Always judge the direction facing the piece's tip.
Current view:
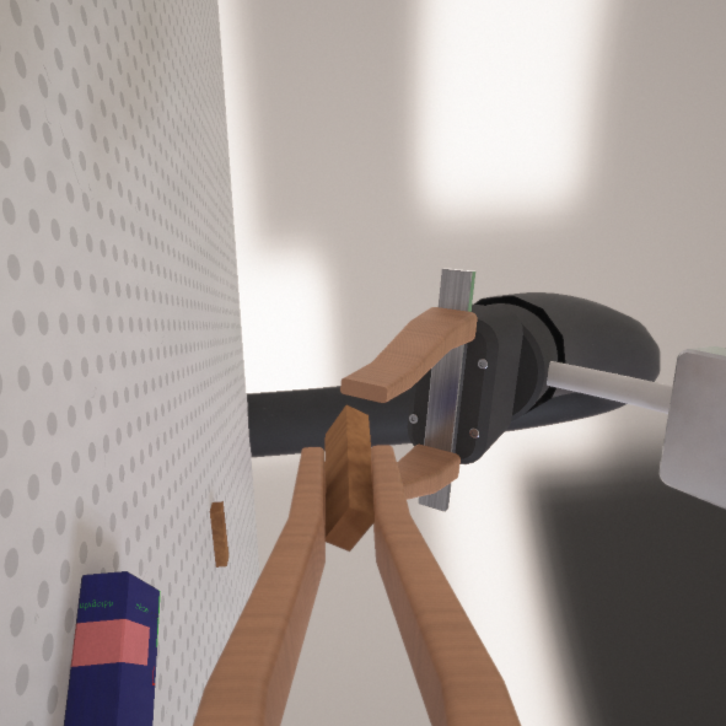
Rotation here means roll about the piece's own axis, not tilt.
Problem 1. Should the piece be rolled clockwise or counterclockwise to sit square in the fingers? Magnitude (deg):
31.8° clockwise
